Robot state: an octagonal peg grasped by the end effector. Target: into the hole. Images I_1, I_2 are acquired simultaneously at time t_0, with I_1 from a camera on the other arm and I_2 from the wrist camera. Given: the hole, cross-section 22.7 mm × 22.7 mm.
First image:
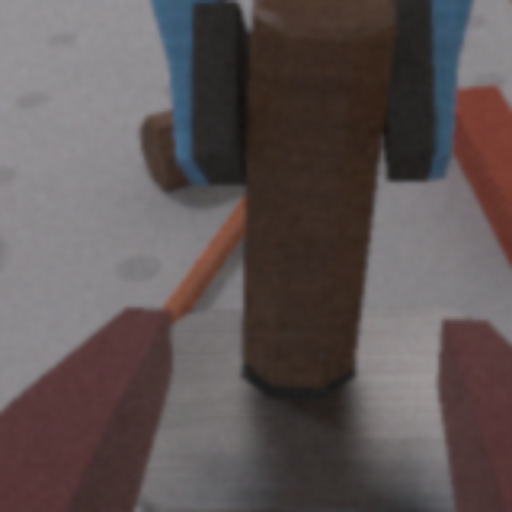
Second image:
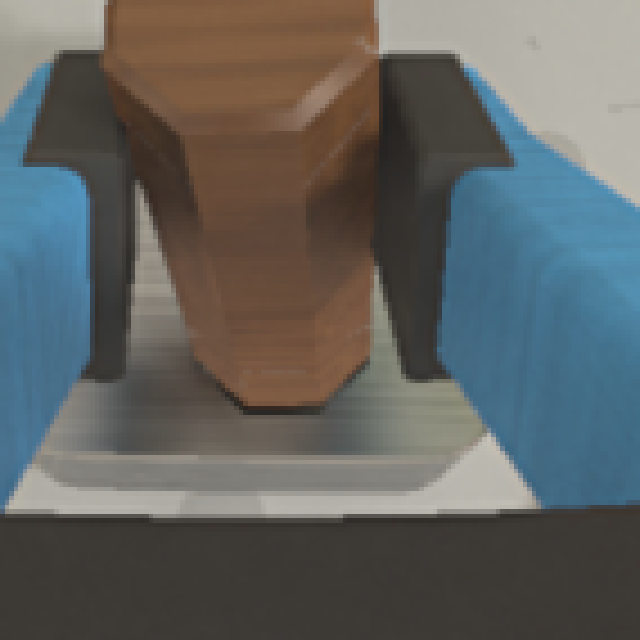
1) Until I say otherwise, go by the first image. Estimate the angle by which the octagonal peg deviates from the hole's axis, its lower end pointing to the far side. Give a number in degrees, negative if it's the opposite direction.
5
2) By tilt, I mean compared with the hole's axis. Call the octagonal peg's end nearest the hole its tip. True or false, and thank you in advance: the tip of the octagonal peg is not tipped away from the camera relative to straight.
False
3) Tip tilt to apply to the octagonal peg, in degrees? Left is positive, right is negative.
-6°
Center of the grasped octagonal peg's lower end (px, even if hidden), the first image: [299, 350]
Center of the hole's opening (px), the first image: [299, 361]
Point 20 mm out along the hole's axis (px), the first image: [294, 279]
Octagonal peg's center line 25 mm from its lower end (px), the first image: [306, 252]
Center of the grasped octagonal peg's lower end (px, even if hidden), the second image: [283, 325]
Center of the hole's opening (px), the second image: [281, 328]
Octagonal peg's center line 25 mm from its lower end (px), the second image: [272, 251]
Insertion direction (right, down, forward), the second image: [0.01, 0.46, 0.89]
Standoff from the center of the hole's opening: 2.6 mm
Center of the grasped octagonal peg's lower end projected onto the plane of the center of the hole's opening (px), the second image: [281, 330]
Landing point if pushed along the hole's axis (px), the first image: [299, 360]
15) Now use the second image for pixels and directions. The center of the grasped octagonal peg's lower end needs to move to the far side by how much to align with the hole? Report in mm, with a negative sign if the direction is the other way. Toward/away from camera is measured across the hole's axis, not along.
0.2
